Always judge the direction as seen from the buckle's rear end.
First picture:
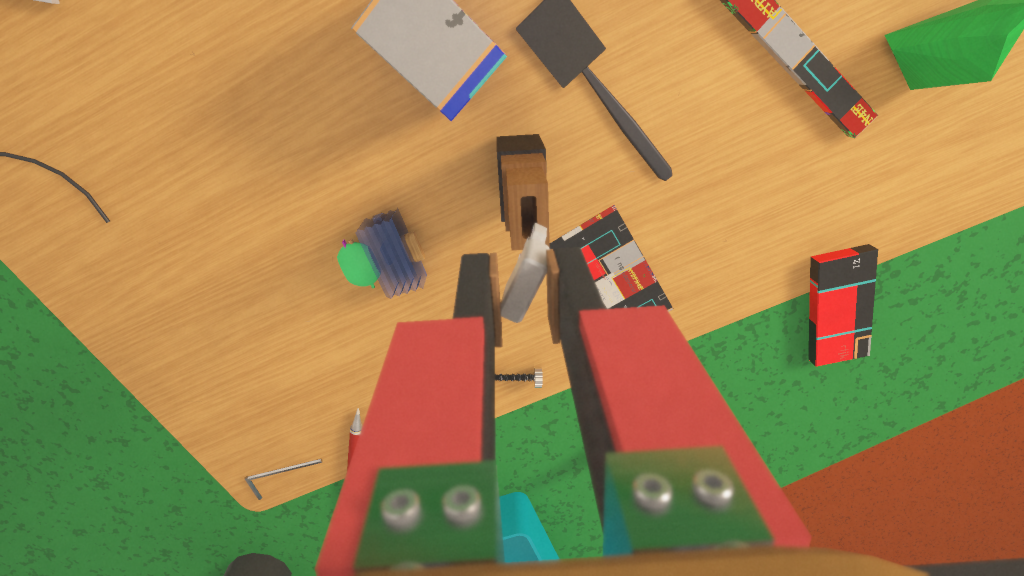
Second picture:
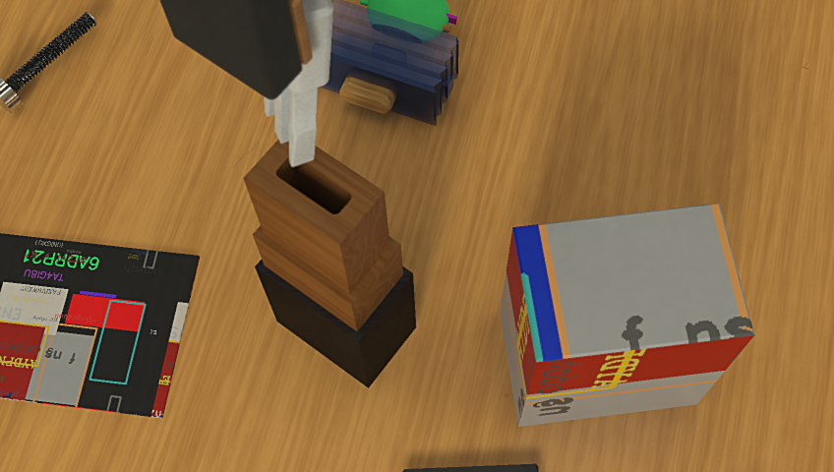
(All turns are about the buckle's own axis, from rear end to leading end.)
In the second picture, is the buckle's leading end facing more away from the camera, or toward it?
Away
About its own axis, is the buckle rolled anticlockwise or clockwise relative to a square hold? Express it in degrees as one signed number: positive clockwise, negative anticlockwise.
+28
